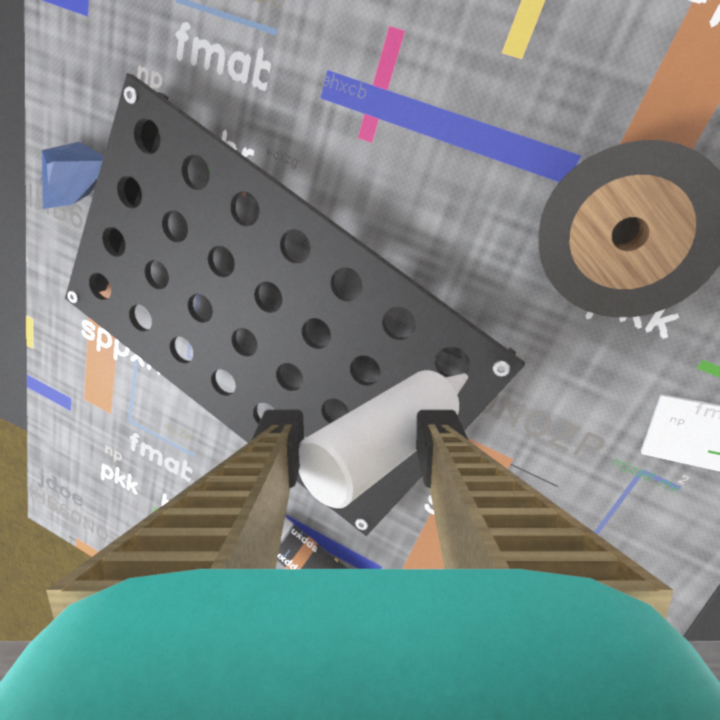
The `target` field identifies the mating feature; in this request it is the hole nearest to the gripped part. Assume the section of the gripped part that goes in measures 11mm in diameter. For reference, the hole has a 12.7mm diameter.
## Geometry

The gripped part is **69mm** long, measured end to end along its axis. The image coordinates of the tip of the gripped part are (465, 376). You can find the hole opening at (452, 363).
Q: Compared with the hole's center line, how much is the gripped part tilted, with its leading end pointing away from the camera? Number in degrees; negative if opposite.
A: -9
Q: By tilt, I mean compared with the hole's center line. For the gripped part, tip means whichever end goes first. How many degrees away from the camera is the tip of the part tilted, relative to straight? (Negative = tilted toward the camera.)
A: -9°
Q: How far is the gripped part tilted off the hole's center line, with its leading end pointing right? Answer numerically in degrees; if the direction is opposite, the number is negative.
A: 19
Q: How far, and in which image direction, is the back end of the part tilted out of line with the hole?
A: 19° to the left
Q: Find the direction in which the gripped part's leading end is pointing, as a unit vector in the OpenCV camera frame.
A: [0.65, -0.31, 0.70]
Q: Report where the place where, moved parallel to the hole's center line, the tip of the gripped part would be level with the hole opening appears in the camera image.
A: (469, 365)
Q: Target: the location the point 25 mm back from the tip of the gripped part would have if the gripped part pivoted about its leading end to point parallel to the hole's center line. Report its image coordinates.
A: (452, 408)
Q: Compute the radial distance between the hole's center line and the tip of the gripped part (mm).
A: 6 mm
